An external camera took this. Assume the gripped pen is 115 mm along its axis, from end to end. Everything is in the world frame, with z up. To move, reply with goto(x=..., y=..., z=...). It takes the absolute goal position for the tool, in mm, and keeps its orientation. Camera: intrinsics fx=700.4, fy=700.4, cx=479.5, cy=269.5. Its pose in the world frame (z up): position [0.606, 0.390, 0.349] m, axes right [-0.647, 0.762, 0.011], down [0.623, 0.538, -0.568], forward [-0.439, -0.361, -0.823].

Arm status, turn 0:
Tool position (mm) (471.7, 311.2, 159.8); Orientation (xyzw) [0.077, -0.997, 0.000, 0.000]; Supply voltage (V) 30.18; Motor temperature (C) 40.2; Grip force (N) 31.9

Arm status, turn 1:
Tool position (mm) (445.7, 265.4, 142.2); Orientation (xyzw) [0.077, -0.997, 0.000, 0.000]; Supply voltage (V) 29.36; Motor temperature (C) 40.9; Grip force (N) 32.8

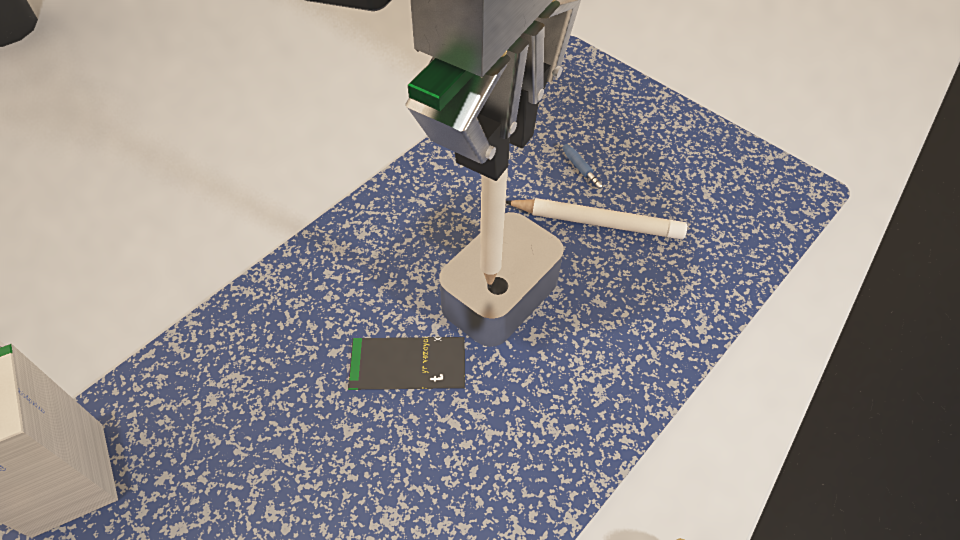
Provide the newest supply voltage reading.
29.36 V
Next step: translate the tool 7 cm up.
goto(x=445.7, y=265.4, z=212.2)
